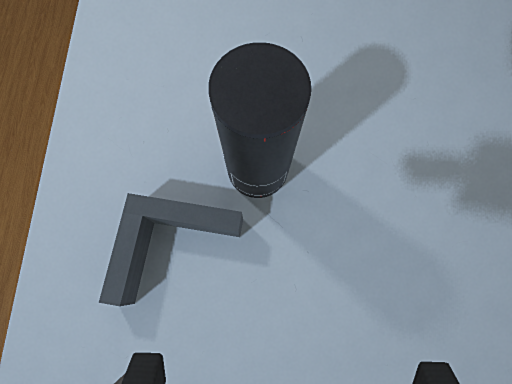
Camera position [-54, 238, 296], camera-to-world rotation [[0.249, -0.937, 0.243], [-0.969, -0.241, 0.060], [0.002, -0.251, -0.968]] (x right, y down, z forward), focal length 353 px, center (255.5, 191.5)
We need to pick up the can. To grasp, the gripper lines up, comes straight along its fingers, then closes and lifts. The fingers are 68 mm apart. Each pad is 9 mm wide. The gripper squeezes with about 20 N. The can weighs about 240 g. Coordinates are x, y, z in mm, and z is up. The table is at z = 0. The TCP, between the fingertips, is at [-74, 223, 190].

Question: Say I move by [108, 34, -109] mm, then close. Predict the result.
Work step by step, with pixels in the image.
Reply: Open fingertips: [208, 139] and [312, 142]
Their height above the table: 81 mm
Way in: clear.
The fingers overlap it by 33 mm from their tips.
Width at the pads: 51 mm
Once gripped, the pads press on it about 10° from head-on.
Weight: about 240 g
Center of mass: [258, 138]
The pads can hold that.
Answer: It's held firmly, and lifts cleanly.

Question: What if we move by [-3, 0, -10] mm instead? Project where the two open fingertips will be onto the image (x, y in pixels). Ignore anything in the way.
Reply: [170, 369] and [398, 376]

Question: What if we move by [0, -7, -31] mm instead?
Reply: [204, 352] and [394, 358]
